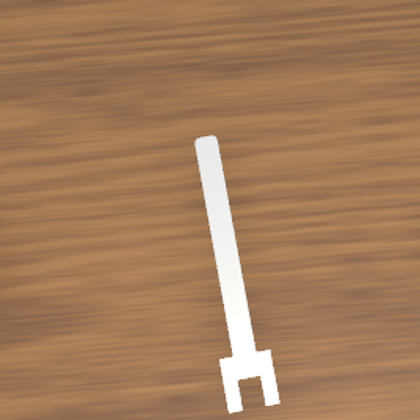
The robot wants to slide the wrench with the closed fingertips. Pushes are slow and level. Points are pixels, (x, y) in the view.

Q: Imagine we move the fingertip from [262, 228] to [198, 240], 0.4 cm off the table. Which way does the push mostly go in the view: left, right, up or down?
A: left

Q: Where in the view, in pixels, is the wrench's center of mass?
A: [231, 282]

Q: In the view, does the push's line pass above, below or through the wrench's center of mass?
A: Above it

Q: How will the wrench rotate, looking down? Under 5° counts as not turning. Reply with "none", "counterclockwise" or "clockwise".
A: counterclockwise
